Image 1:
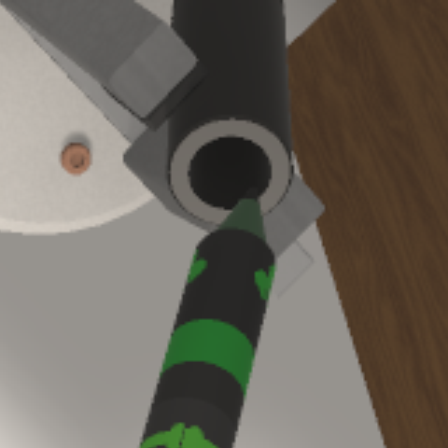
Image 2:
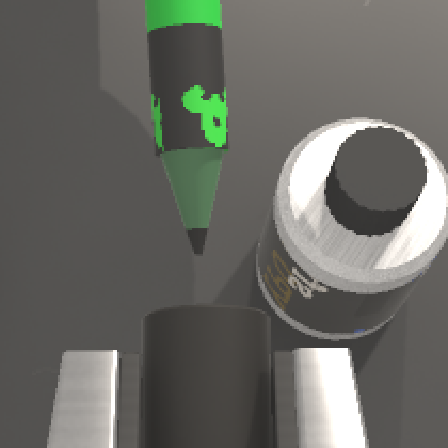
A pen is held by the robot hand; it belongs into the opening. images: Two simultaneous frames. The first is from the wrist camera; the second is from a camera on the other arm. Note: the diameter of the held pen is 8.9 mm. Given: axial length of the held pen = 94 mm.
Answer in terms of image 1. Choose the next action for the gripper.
Tilt the pen's tail end 10° to the right and 4° nearer to the camera, pivoting on its leading end. Shift the pen 3 mm to the left and 3 mm further from the camera. Then push it straight in.
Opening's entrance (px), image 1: (229, 173)
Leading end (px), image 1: (253, 190)
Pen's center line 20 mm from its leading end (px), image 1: (222, 311)
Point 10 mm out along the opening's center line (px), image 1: (230, 223)
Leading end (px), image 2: (198, 254)
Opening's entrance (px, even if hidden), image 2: (205, 315)
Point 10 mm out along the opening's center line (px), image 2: (204, 231)
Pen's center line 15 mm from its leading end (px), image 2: (190, 128)
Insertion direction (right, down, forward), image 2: [0.01, 0.99, -0.16]
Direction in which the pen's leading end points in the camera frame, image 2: [0.06, 1.00, 0.02]
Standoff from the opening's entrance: 8 mm
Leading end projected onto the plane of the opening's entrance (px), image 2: (199, 321)
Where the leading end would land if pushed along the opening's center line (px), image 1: (252, 150)

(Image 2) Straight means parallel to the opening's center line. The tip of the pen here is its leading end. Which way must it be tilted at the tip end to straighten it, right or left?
left
